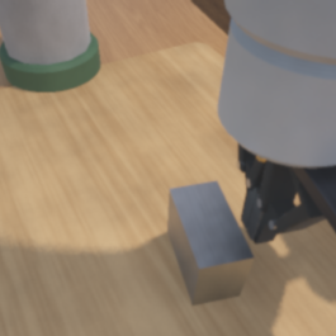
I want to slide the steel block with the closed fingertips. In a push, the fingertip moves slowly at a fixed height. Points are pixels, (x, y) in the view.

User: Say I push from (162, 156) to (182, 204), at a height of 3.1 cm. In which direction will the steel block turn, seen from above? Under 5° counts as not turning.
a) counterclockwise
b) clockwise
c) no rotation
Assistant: a
